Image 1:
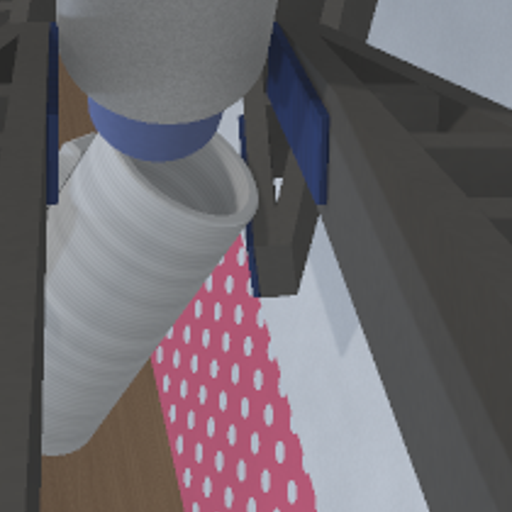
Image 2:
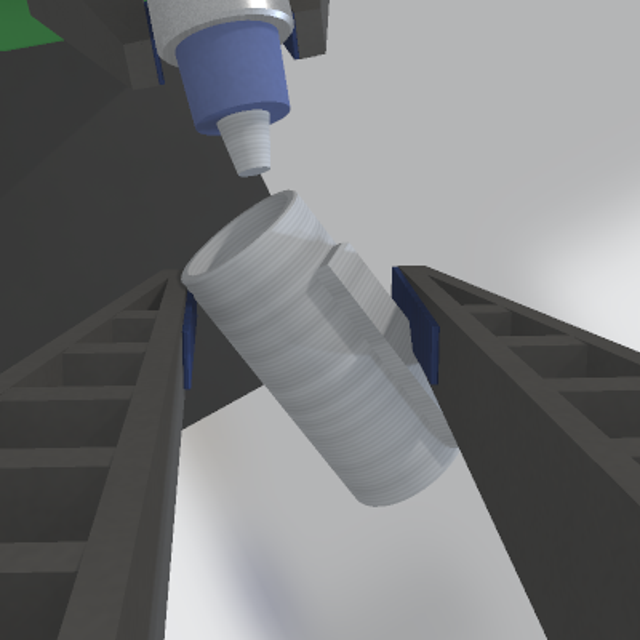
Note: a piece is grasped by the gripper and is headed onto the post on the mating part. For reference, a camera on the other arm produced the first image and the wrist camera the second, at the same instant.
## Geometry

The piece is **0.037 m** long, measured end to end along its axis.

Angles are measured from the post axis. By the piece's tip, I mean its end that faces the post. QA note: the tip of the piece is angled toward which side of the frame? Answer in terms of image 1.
Right
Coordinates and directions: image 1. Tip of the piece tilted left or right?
Right
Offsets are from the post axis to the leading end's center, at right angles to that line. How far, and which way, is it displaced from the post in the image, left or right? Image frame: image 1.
3.5 mm right
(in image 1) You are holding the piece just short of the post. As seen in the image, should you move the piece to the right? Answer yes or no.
No
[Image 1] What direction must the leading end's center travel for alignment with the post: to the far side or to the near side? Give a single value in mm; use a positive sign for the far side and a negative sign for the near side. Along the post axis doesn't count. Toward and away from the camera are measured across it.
-3.3
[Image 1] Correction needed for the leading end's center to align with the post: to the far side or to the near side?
Near side
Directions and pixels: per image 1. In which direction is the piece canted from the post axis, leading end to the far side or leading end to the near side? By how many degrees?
Far side, 25 degrees
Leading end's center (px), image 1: (184, 158)
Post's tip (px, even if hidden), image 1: (151, 141)
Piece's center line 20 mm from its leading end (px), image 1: (96, 287)
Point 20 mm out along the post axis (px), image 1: (142, 236)
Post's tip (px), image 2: (254, 171)
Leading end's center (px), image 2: (237, 234)
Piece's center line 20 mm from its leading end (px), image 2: (332, 355)
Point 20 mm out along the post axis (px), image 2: (287, 325)
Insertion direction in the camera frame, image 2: [-0.20, -0.95, 0.24]
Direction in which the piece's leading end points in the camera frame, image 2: [-0.61, -0.78, -0.14]
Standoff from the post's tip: 8.0 mm
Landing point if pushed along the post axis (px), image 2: (224, 172)
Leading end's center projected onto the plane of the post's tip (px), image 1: (190, 117)
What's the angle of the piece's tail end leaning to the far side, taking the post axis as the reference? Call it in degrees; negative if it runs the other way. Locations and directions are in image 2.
23
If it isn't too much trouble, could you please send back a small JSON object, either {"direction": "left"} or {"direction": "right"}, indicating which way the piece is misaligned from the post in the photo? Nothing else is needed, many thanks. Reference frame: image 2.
{"direction": "left"}
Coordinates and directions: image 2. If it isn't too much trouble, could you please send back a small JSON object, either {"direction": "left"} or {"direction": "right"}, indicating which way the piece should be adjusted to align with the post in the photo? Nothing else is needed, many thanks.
{"direction": "right"}
